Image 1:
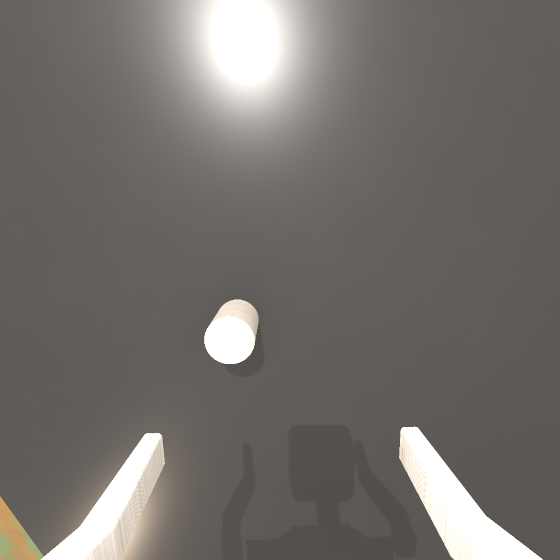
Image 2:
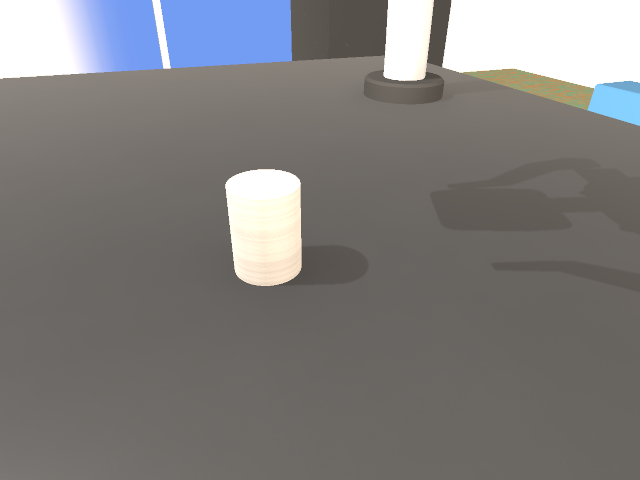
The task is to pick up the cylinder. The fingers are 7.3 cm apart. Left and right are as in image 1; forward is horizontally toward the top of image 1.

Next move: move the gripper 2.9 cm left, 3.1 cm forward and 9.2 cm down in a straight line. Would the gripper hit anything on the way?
No
